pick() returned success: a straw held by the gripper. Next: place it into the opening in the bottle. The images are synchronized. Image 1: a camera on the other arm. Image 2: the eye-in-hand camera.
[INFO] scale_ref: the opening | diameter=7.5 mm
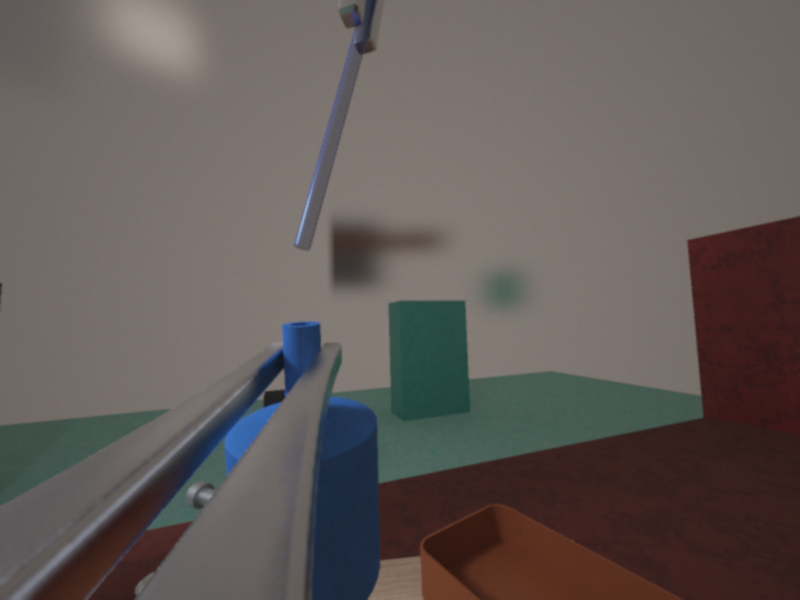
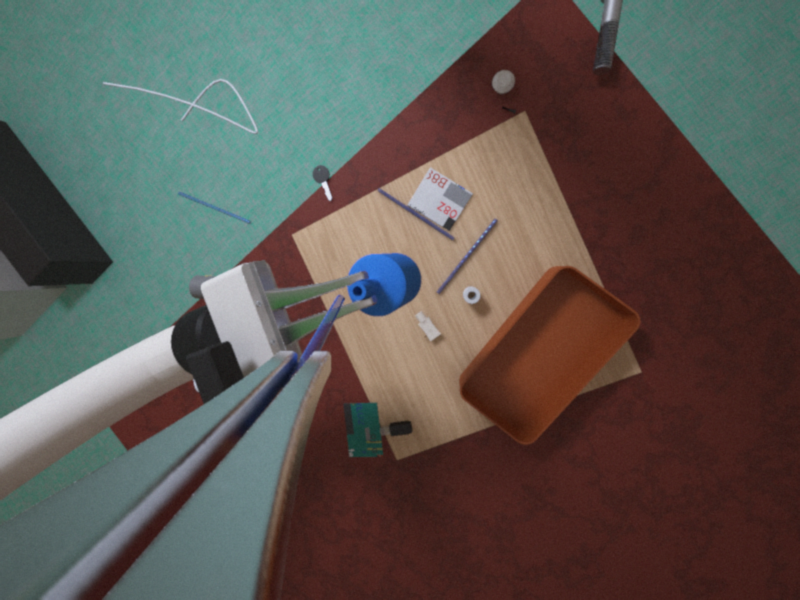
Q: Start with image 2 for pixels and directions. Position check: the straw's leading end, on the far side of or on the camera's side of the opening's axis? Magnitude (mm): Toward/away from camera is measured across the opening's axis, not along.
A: far side, 0.4 mm
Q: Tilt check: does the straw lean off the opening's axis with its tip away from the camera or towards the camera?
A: away
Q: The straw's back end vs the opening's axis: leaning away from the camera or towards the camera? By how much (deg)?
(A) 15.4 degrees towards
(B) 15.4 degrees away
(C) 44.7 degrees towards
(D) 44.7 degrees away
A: A
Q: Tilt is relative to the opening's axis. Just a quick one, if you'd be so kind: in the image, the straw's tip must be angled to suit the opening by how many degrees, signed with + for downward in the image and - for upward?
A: +12.3°
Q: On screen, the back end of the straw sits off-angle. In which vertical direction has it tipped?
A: Down
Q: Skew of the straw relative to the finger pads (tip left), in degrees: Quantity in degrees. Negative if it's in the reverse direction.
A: 1.7
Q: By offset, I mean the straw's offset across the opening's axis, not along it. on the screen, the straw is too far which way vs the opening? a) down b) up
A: a
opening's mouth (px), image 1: (301, 324)
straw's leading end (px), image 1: (301, 247)
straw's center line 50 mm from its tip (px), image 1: (336, 122)
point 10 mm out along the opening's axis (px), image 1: (300, 295)
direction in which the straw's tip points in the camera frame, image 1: [-0.20, 0.96, -0.18]
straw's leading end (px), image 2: (340, 298)
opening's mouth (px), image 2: (357, 291)
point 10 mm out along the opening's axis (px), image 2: (351, 293)
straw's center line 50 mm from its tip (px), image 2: (325, 326)
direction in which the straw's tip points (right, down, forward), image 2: [-0.03, -0.28, 0.96]
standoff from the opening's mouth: 26.6 mm
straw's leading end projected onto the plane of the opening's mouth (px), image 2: (357, 293)
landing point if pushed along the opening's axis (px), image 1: (305, 324)
